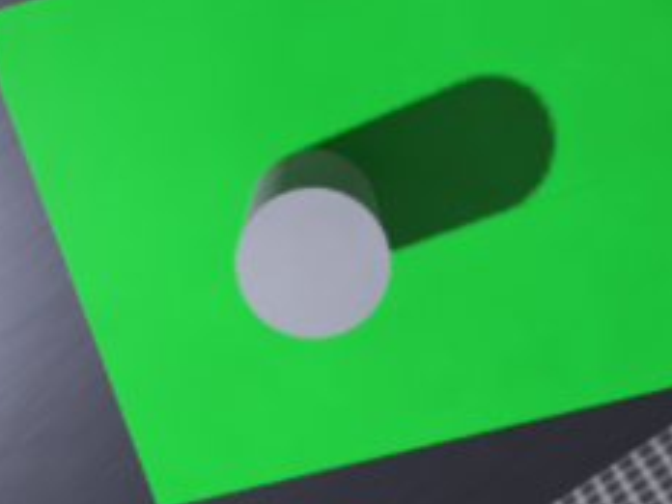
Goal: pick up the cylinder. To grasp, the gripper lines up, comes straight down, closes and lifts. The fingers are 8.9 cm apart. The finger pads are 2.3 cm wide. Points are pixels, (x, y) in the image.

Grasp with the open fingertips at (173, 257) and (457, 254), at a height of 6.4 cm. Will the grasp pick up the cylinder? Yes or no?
Yes
